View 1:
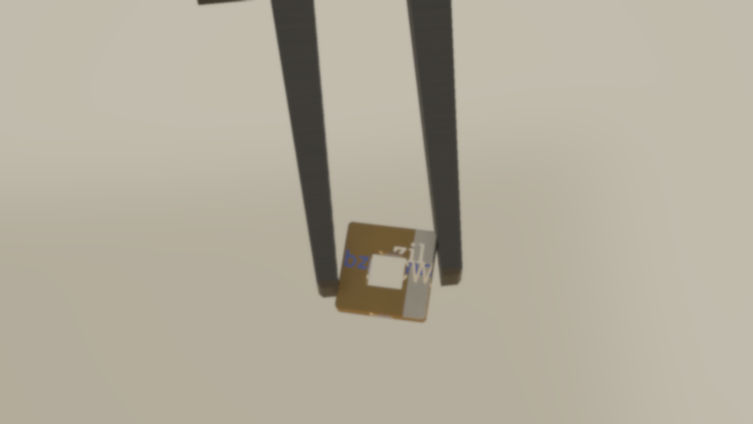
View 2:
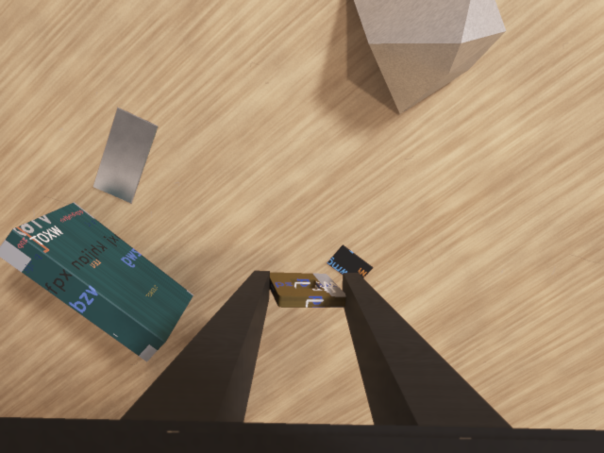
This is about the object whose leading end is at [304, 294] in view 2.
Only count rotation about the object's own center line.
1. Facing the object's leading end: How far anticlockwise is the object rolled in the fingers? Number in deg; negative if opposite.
-14

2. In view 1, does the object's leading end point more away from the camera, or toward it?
Toward

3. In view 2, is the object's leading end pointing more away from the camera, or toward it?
Away

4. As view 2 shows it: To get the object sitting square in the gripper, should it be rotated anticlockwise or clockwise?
Clockwise
